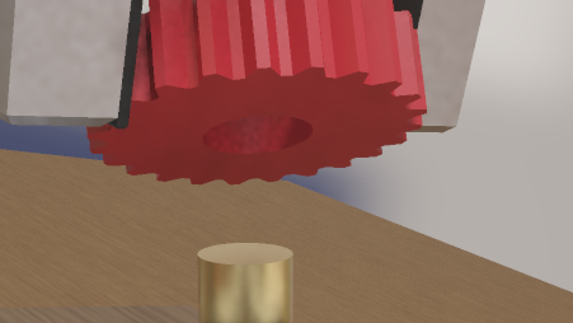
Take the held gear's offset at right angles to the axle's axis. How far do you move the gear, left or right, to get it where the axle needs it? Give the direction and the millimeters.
1.8 mm left
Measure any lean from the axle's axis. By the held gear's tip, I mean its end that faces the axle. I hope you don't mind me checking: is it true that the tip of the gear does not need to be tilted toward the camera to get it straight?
Yes
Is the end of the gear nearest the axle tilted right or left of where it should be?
right
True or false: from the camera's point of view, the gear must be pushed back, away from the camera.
True
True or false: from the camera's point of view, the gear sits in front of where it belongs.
True
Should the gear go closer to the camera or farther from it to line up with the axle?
Farther
